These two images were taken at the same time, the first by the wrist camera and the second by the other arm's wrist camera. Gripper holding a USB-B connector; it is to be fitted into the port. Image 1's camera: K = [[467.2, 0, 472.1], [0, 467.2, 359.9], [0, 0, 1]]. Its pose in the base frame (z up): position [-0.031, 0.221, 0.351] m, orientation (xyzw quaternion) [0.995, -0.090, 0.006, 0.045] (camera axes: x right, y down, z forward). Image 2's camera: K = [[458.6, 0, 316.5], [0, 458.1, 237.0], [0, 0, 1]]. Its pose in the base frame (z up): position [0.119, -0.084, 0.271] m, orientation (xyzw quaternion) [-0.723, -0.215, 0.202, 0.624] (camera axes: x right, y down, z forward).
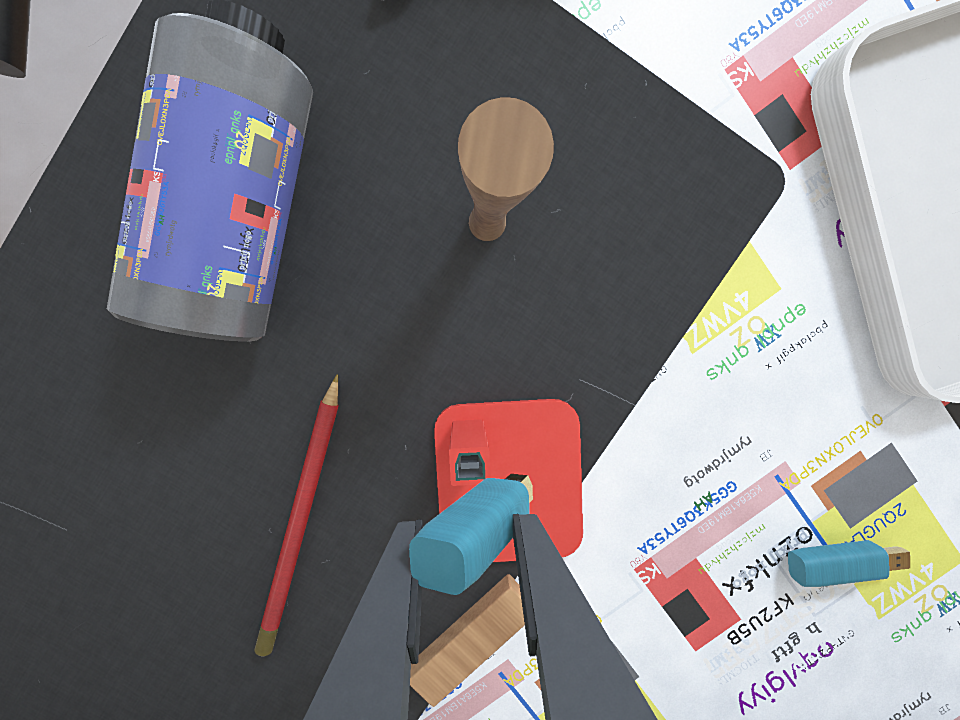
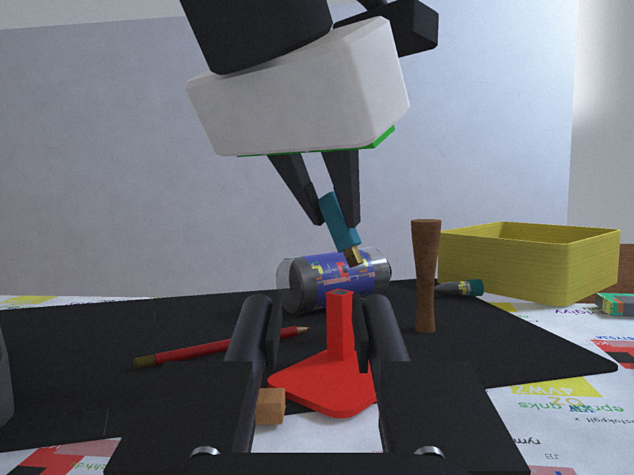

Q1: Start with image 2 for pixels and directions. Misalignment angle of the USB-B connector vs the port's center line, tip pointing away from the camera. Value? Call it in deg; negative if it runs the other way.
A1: -18
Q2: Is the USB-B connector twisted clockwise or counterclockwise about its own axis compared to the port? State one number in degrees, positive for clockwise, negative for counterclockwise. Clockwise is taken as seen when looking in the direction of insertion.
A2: 0
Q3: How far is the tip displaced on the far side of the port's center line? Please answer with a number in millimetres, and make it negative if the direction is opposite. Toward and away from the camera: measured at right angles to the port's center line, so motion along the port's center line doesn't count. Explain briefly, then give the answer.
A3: Image 2: tip at [357, 265], port at [339, 292]
Image 1: tip at [520, 485], port at [469, 466]
Let g be the gap along the axis, d the offset away from image 2's camera, and s the offset to the right in image 2
s ≈ 11.7 mm
In image 2 it looks 17.1 mm out along the axis: 0.97 g + 0.26 d - 0.01 s = 17.1
In image 1 it looks 6.5 mm out along the axis: 0.31 g - 0.74 d - 0.59 s = 6.5
Solving: g = 20.3 mm, d = -9.6 mm
=> -9.6
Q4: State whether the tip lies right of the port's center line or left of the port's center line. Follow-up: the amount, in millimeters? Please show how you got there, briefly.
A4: Tip at [357, 265], port at [339, 292]
Gap along the axis ≈ 20.3 mm
Pushed straight in, it lands at [357, 295]
Its miss has a component of 17.9 px right
Scale that way ≈ 1.52 px/mm
Offset = 17.9 / 1.52 = 11.8 mm
=> Right, 11.8 mm
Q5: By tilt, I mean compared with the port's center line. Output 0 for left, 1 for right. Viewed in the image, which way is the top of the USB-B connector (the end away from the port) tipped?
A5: 0
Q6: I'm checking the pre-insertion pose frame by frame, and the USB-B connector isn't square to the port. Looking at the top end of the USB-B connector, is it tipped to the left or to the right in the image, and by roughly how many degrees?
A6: To the left, about 22°
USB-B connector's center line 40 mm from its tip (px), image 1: [458, 544]
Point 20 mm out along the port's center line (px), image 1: [470, 486]
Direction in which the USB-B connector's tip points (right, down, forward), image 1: [0.45, -0.10, 0.89]
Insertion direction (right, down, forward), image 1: [-0.02, -0.09, 1.00]
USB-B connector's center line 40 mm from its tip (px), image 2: [333, 209]
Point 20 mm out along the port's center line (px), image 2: [339, 262]
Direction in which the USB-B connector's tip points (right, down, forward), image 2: [0.37, 0.91, -0.19]
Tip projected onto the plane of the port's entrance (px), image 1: [513, 464]
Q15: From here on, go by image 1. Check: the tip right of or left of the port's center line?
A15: Right
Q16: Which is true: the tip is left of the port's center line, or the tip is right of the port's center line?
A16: Right
